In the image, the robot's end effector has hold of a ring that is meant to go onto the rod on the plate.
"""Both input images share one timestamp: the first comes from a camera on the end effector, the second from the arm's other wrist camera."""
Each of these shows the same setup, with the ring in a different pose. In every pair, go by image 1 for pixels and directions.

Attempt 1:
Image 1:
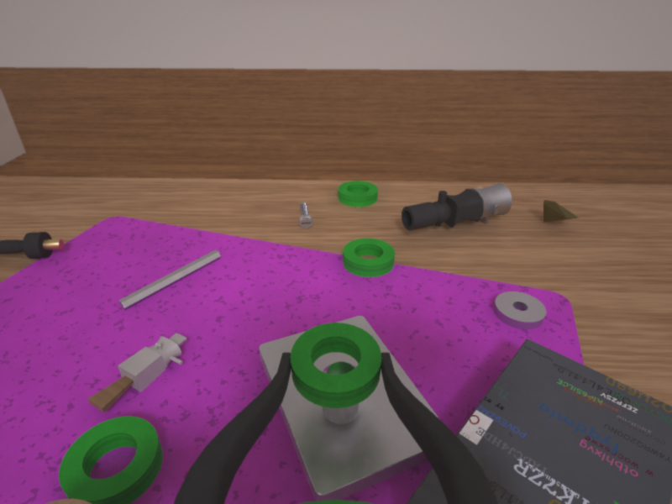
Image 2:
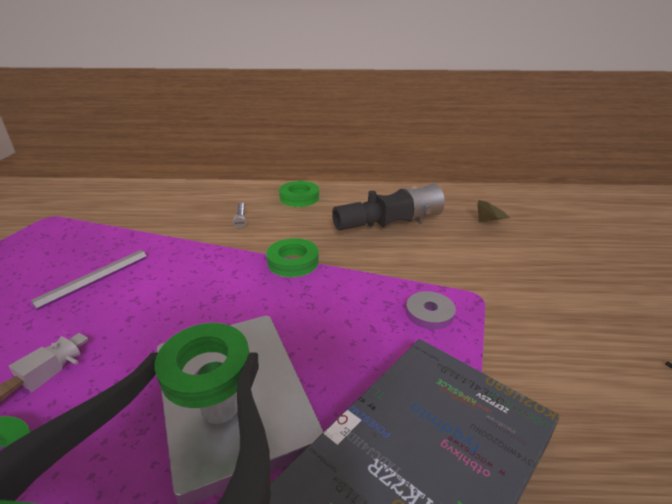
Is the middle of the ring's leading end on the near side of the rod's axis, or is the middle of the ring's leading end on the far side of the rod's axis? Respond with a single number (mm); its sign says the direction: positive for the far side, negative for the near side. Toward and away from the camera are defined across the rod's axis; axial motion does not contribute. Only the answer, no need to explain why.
-0.1
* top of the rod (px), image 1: (341, 372)

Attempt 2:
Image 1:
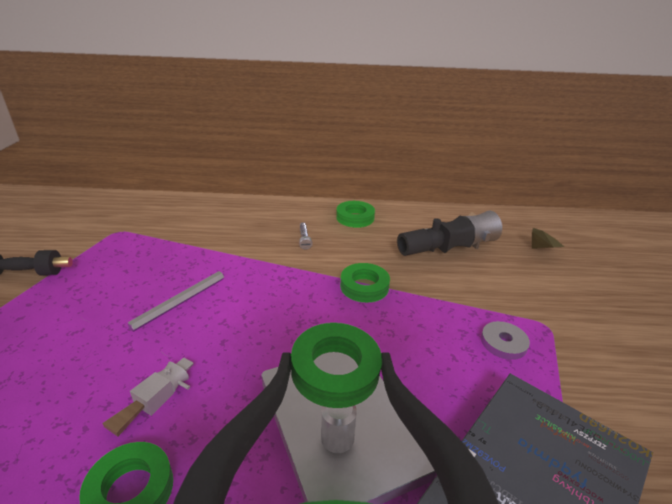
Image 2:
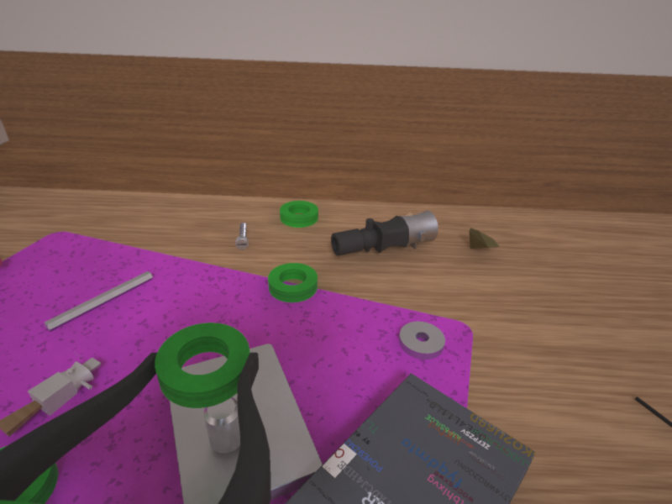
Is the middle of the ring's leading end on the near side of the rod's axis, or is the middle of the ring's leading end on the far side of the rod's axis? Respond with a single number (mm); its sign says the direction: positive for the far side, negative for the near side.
-3.0
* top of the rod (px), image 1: (339, 407)

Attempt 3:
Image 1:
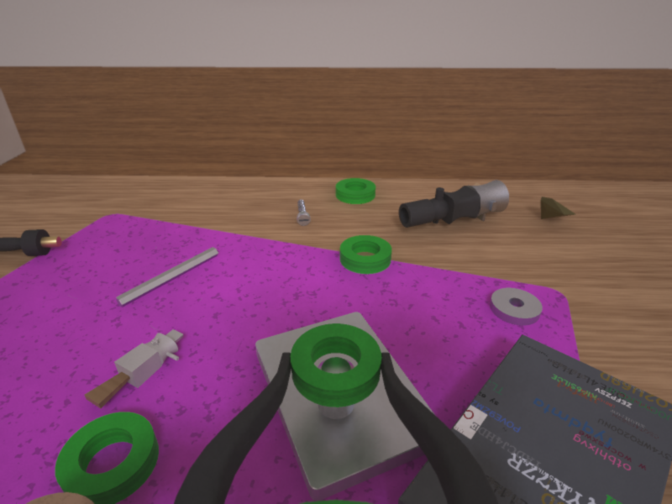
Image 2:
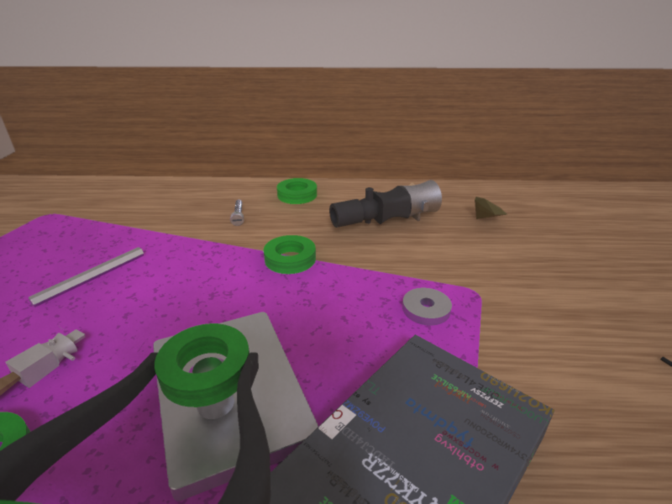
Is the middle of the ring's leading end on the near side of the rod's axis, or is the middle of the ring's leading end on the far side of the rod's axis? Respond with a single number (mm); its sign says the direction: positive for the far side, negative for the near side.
-1.8
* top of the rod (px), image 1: (336, 367)

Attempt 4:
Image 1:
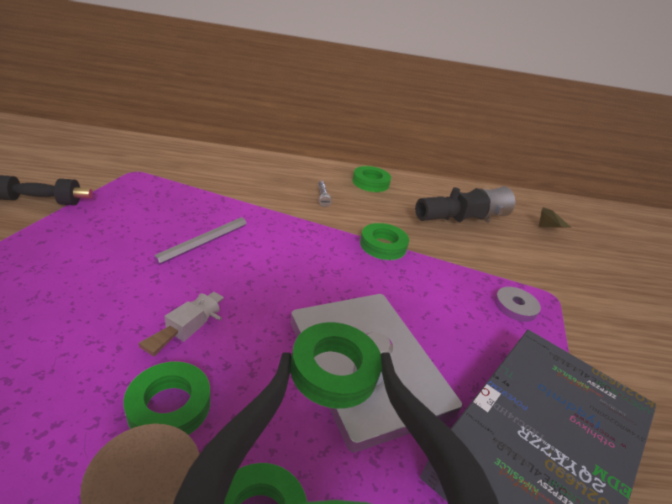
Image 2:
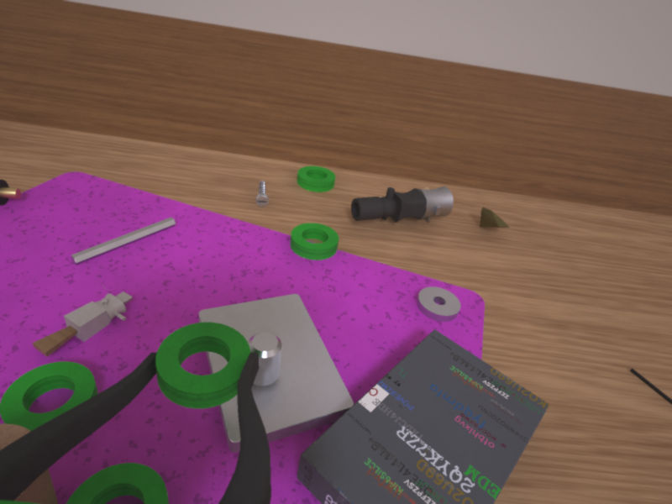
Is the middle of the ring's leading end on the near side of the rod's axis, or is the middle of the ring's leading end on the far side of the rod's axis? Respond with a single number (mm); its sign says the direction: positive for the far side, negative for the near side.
-30.3
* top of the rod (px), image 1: (377, 341)

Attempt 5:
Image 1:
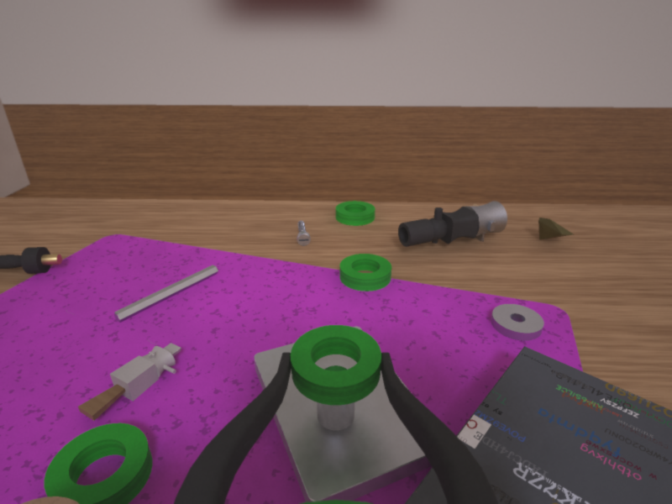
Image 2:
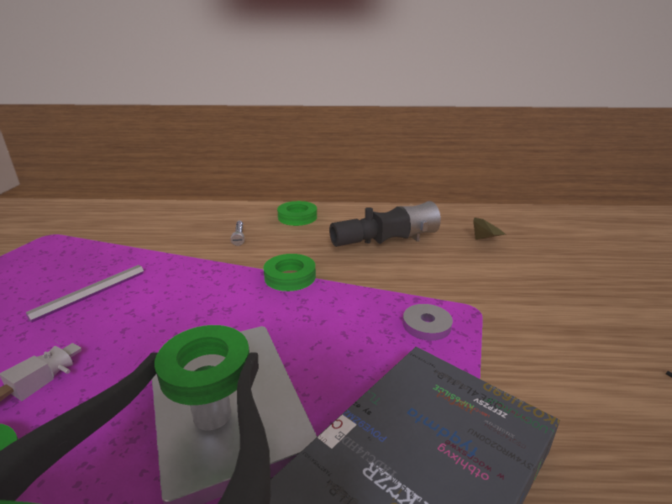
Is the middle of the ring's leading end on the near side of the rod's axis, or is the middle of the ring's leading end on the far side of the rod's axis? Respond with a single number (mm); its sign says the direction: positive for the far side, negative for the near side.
1.9
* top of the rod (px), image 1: (335, 375)
